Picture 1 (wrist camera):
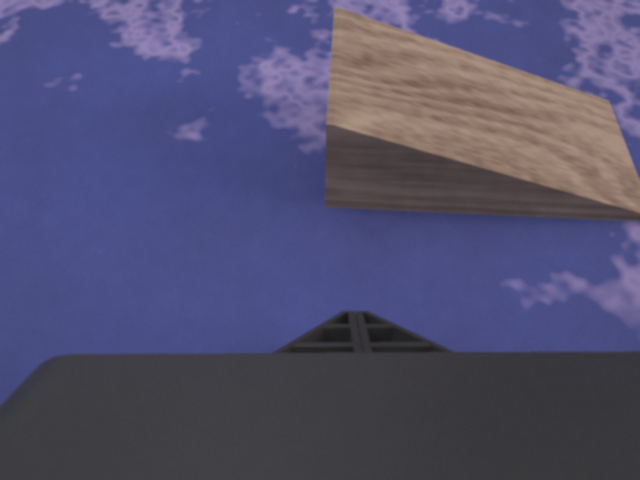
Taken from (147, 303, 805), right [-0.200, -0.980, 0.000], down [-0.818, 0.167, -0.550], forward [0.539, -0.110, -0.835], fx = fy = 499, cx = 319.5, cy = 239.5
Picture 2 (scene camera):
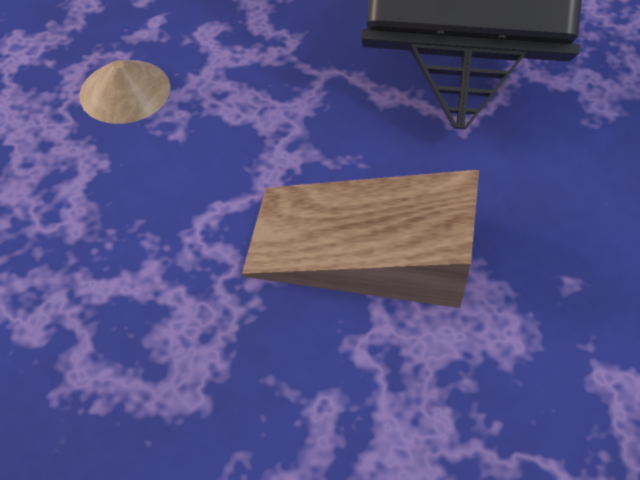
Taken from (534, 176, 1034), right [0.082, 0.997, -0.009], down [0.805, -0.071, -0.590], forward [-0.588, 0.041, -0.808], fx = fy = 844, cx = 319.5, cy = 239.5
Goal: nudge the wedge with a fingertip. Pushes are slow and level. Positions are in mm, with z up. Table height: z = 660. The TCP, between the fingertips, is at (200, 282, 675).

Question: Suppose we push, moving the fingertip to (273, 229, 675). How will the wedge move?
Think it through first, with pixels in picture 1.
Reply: The push goes from (354, 326) to (447, 120).
In picture 1, it goes mostly up.
The center of mass is at (440, 125).
The push's line passes through the center of mass.
Pushing up, through the center of mass, slides it with almost no turn.
Answer: It slides along with almost no turn.
